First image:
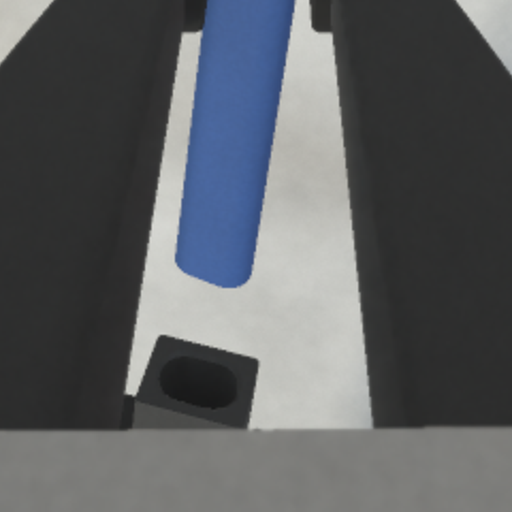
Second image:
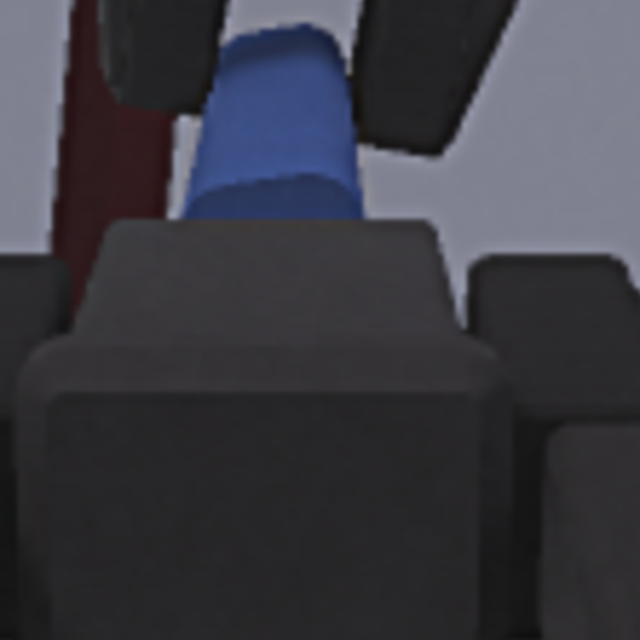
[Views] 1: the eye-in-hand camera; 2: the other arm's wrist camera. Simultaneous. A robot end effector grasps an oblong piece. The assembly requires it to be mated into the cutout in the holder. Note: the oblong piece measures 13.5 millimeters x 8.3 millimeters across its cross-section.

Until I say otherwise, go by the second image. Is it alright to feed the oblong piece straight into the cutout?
Not yet. Turn the oblong piece 8° counterclockwise, as seen from its rear end. Then slide it straight in.

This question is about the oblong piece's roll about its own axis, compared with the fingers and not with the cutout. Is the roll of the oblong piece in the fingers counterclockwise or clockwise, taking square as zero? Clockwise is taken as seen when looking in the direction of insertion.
clockwise

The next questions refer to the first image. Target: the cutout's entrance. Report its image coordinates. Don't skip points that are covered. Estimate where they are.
[199, 379]

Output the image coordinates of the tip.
[213, 263]

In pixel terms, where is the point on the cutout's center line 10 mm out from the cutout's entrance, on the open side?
[204, 339]

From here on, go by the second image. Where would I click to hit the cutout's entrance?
[271, 338]

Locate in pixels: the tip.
[271, 236]

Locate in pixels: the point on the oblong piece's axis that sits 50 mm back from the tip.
[277, 123]

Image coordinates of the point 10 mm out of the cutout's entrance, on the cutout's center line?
[273, 300]

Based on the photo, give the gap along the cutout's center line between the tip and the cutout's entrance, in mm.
28.1 mm

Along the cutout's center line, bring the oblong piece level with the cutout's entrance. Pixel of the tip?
[267, 332]

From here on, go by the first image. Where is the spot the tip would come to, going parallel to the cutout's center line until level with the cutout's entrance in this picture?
[197, 380]
